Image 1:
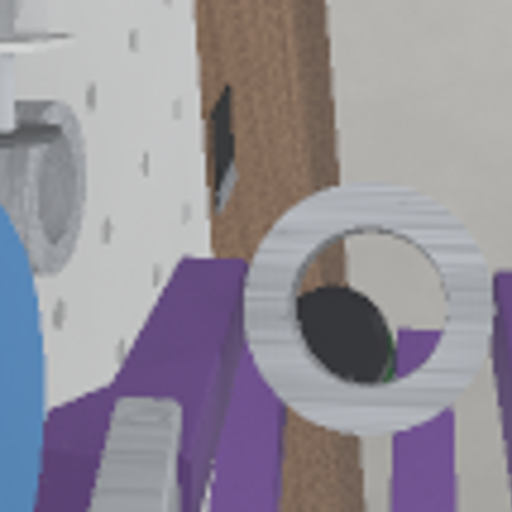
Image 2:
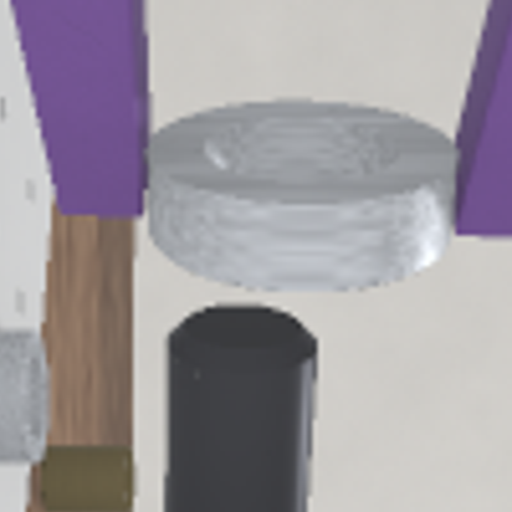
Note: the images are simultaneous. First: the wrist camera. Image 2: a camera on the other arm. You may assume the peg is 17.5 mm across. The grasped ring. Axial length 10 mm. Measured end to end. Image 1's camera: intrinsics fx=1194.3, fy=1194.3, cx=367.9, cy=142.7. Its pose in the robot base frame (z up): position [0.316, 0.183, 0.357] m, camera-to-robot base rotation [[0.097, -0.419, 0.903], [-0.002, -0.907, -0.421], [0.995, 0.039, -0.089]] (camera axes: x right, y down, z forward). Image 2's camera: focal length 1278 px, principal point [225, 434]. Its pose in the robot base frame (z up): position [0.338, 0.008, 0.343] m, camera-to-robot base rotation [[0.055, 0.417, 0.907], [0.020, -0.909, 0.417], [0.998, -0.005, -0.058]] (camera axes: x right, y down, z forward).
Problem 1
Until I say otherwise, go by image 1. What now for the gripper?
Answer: Tilt the grasped ring's back end 4 deg toward the top of the picture, pivoting on its leading end. Move the grasped ring 6 mm left and 4 mm toward the bottom of the picture. Then push it straight on.
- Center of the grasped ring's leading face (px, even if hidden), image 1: [371, 307]
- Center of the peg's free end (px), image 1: [332, 342]
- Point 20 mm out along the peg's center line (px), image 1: [324, 332]
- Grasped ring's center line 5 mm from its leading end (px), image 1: [369, 307]
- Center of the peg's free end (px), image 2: [242, 325]
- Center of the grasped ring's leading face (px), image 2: [299, 230]
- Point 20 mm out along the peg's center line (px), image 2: [249, 152]
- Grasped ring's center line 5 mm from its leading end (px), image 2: [300, 188]
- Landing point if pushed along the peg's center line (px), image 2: [294, 313]
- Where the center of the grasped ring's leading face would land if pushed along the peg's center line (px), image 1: [372, 314]
